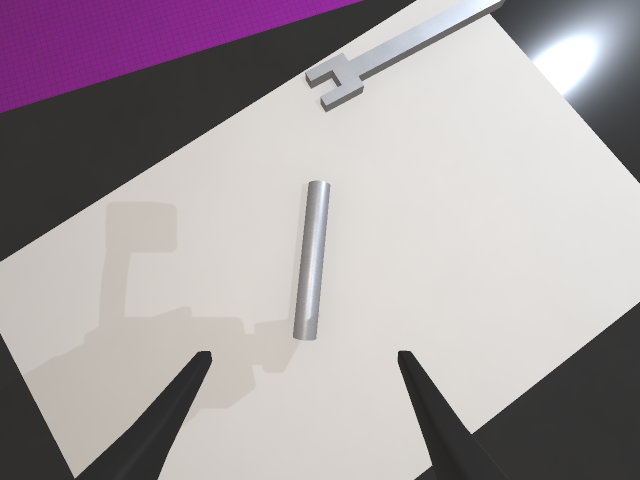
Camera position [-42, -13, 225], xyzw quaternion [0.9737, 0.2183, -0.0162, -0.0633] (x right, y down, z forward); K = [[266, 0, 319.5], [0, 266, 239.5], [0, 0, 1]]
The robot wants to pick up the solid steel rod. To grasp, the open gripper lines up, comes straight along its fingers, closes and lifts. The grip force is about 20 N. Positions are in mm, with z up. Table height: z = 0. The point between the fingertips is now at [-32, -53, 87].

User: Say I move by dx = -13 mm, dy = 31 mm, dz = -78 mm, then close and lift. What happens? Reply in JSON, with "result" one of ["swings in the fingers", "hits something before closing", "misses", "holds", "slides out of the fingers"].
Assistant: {"result": "holds"}

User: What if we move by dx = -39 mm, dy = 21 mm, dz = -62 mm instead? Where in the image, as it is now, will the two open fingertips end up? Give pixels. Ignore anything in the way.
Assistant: [213, 280] and [337, 280]

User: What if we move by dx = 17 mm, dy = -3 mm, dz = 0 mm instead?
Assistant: [240, 378] and [428, 378]
